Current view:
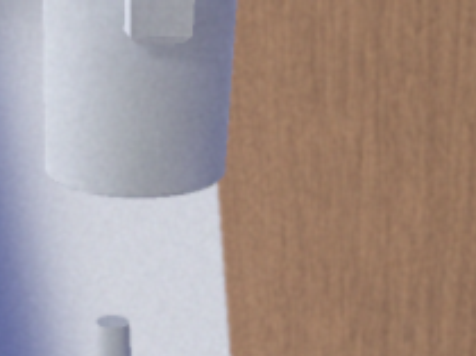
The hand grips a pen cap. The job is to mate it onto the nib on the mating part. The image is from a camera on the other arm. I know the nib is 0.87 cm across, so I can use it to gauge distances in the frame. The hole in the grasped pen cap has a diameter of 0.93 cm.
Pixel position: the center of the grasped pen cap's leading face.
(135,173)
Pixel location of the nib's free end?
(112,321)
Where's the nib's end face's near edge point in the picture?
(112,328)
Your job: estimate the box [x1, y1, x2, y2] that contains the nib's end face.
[95, 315, 129, 328]
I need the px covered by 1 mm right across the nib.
12.9
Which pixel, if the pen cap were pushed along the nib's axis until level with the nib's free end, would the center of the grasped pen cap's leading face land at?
(131,321)
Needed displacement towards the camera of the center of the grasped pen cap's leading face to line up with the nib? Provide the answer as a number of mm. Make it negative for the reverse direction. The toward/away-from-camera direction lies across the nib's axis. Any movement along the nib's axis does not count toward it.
0.2
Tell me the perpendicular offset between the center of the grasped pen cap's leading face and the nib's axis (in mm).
1.4 mm
